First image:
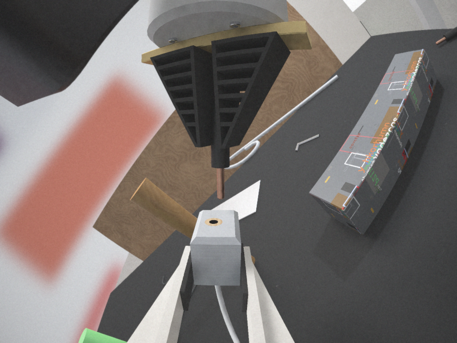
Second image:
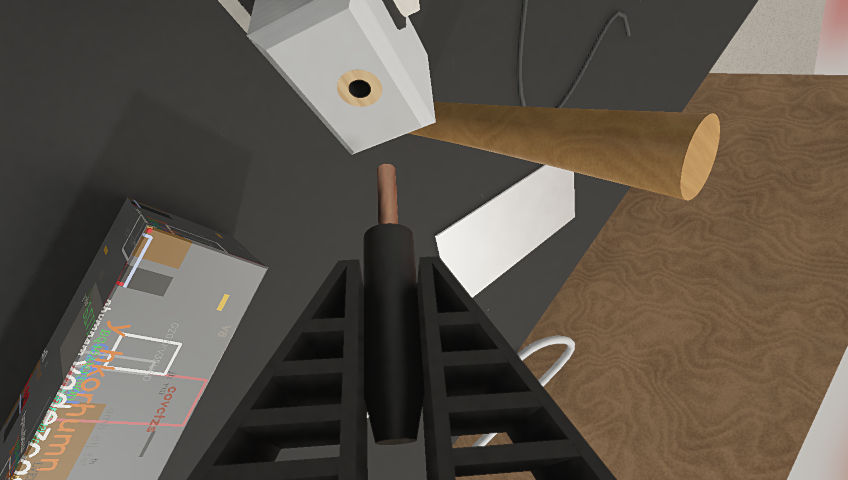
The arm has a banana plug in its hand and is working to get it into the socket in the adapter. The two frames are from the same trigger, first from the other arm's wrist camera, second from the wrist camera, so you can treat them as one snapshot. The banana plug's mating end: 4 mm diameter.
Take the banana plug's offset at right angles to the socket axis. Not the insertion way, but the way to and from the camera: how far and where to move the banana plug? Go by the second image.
15.8 mm closer to the camera
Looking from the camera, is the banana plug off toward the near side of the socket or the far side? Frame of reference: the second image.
Far side
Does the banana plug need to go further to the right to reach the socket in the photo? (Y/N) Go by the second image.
N
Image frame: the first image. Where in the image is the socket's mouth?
[213, 221]
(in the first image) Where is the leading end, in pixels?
[220, 198]
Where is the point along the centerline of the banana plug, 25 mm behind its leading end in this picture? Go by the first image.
[220, 153]
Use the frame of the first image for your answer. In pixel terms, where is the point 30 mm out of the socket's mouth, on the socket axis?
[212, 161]
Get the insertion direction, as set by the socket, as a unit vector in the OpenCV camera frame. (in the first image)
[0.00, 0.97, 0.23]
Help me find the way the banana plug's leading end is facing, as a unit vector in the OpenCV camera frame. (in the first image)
[0.00, 0.97, 0.23]
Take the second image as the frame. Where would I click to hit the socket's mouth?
[359, 88]
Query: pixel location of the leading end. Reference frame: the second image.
[386, 167]
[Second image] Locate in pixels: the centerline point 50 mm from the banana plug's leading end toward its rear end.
[394, 406]
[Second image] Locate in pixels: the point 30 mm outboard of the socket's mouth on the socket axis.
[358, 214]
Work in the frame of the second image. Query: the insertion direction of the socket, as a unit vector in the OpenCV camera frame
[-0.07, -0.85, 0.52]
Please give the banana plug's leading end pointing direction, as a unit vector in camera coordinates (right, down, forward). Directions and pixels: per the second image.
[-0.07, -0.85, 0.53]
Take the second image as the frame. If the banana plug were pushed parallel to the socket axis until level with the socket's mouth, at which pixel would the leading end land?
[385, 146]
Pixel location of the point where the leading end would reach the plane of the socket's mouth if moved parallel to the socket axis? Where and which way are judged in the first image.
[221, 209]
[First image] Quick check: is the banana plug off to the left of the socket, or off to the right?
It's off to the right.
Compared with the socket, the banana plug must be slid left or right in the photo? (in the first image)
Left
